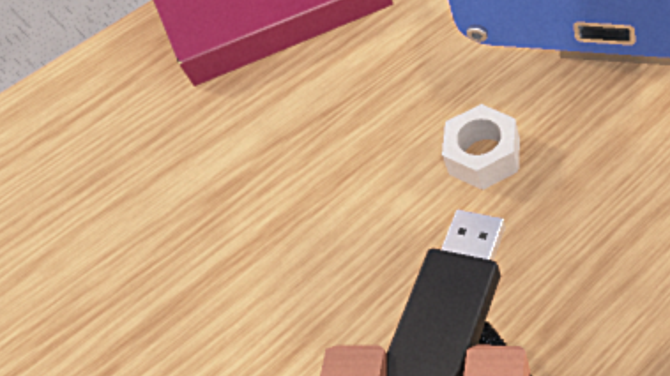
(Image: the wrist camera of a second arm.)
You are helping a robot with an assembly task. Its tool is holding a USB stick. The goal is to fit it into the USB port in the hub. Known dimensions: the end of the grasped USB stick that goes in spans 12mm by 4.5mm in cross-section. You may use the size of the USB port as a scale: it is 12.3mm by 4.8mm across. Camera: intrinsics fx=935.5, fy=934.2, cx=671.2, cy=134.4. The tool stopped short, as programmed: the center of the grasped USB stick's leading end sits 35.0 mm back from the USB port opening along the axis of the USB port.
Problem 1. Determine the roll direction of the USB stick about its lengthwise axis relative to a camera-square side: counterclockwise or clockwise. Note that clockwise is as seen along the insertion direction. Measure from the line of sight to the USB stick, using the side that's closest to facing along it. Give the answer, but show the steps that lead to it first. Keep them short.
Across its tip, its midline runs from (458,213) to (504,222)
Square to the camera, that would run from (458,209) to (504,225)
So it's rolled about 17° counterclockwise
=> Counterclockwise

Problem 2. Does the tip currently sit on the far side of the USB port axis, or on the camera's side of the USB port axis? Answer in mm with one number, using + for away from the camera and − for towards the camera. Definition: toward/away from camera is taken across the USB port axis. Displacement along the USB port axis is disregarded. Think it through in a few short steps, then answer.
Tip at (481,217), USB port at (604,33)
Gap along the axis ≈ 35.0 mm
Pushed straight in, it lands at (508,104)
Its miss has a component of 88.7 px away from the camera
Scale that way ≈ 2.4 px/mm
Offset = 88.7 / 2.4 = 37.0 mm
=> 37.0

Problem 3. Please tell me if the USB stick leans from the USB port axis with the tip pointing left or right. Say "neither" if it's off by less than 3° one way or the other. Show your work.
Tip at (481,217)
30 mm back along its center line: (439,330)
If it were straight, that would be at (454,332)
The difference has a component of 15.2 px left
At about 4.46 px/mm, that's 15.2 / 4.46 = 3.4 mm
Its back end leans asin(3.4 / 30) = 7° that way, so its tip points right
=> Right

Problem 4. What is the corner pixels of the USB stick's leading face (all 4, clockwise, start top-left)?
(456,208), (503,218), (505,227), (459,217)

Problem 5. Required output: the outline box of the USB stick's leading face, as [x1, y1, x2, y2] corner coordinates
[456, 208, 505, 227]

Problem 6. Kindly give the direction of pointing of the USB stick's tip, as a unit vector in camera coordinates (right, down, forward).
[0.21, -0.81, 0.55]

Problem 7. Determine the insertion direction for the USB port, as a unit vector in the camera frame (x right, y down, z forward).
[0.09, -0.82, 0.57]
